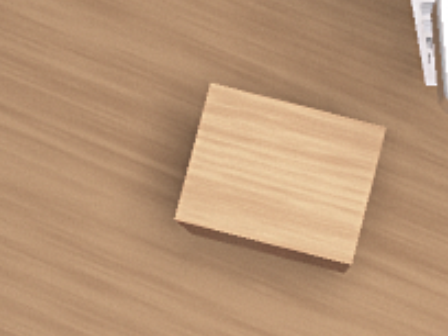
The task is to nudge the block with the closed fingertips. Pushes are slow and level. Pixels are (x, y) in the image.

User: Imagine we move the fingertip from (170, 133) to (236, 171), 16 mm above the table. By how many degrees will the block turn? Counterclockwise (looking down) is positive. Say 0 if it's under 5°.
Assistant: 0
